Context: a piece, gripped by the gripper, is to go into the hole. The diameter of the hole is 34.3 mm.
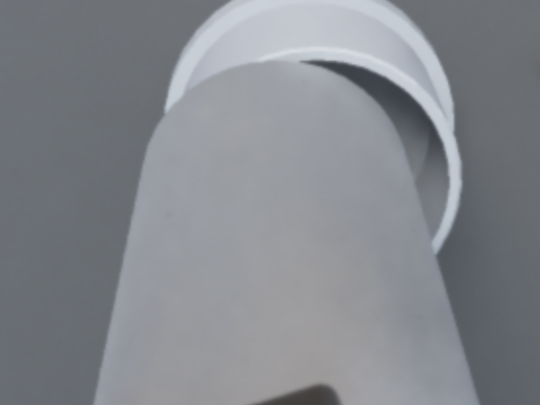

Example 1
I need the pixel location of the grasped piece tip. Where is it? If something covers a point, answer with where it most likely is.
[275, 187]
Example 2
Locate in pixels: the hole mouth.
[315, 187]
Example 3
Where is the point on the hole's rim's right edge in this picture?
[449, 177]
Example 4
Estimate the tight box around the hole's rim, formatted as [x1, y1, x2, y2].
[182, 60, 449, 305]
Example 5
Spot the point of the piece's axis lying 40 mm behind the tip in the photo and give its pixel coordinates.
[282, 350]
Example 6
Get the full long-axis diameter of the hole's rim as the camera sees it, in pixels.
268 px
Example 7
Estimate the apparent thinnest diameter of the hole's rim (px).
244 px
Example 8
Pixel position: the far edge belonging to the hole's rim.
[324, 305]
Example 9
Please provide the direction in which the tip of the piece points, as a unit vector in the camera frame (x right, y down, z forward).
[0.00, -0.37, 0.93]
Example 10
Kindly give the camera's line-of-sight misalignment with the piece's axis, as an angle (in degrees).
24°
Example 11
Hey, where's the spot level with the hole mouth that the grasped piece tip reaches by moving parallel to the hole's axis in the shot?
[275, 184]
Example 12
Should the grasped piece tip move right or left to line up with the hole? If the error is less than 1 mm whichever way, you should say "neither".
right
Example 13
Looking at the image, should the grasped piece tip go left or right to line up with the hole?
right
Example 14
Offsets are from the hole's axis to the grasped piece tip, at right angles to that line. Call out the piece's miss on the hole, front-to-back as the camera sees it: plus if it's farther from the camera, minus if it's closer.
-0.9 mm
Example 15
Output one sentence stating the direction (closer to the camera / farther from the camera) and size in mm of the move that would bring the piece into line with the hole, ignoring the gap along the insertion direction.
Move it 0.9 mm farther from the camera.
